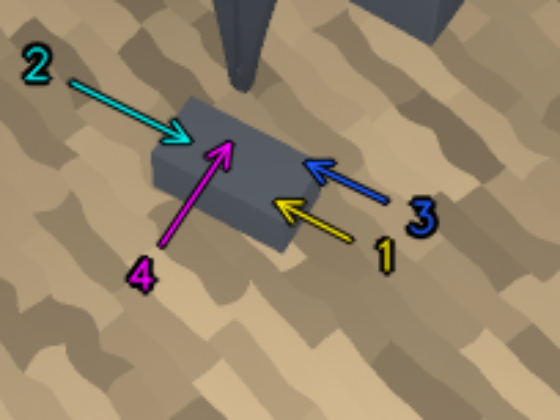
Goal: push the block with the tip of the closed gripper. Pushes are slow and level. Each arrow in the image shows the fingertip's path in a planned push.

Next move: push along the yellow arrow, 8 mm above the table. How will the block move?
It slides along with almost no turn.
